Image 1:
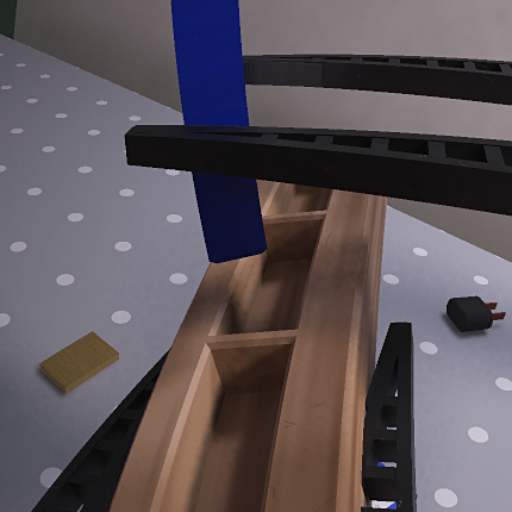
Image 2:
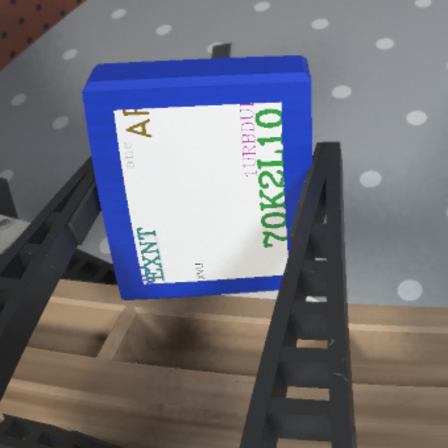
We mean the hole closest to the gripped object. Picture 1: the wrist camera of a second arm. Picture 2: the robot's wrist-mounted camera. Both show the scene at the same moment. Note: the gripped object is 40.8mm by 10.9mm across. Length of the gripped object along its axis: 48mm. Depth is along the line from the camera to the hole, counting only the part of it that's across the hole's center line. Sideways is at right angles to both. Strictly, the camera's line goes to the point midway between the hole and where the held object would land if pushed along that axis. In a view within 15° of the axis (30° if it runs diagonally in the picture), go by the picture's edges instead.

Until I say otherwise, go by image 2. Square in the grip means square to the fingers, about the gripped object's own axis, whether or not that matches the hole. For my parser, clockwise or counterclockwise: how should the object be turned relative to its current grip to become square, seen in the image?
clockwise

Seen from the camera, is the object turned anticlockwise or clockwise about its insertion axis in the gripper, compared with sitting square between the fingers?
Anticlockwise

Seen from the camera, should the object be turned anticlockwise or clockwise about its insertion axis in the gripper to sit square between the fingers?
Clockwise

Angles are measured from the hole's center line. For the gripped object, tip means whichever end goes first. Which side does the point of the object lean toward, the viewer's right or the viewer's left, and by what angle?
The viewer's left, 3.2°

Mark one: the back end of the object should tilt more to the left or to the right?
left

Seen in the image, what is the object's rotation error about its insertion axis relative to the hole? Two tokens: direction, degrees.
anticlockwise 17.1

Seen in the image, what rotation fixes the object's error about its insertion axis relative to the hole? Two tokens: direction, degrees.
clockwise 17.1

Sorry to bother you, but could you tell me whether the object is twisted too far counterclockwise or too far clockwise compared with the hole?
Counterclockwise

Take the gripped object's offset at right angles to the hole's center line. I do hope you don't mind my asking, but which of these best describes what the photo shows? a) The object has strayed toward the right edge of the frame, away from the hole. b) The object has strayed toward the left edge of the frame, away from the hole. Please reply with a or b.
a

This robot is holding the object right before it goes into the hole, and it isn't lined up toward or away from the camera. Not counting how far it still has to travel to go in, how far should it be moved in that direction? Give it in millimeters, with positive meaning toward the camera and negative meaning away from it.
+6.0 mm
